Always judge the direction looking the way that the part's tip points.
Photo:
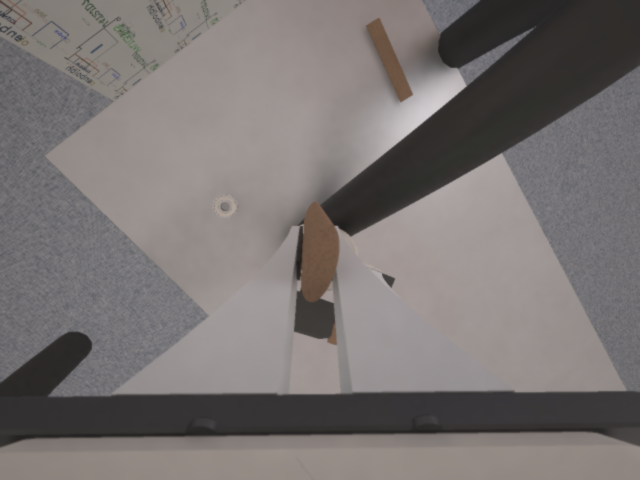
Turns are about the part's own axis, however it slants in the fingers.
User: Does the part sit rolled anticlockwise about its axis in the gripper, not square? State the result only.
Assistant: No
